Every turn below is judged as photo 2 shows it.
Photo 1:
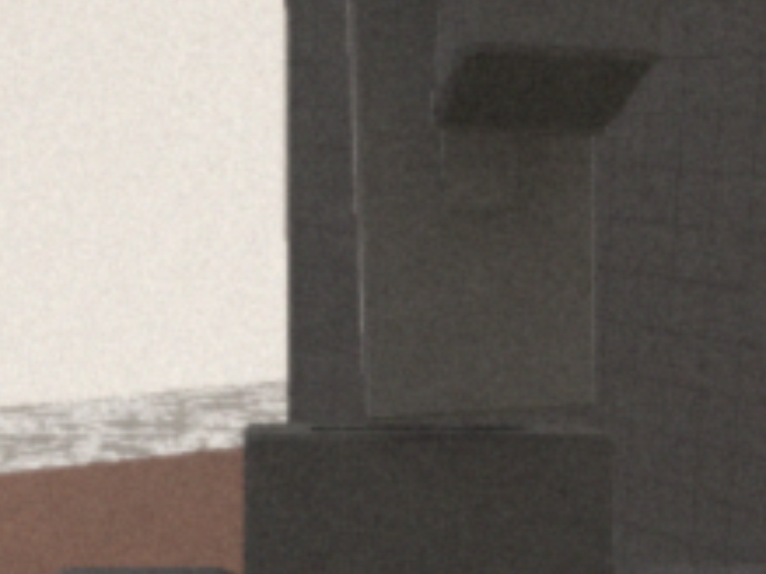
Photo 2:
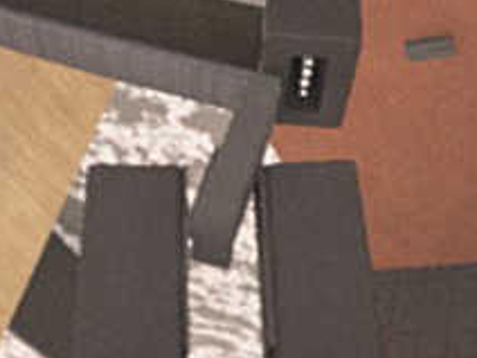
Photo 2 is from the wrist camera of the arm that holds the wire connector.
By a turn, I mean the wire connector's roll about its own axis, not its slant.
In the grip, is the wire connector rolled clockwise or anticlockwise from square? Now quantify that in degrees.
1 degree clockwise
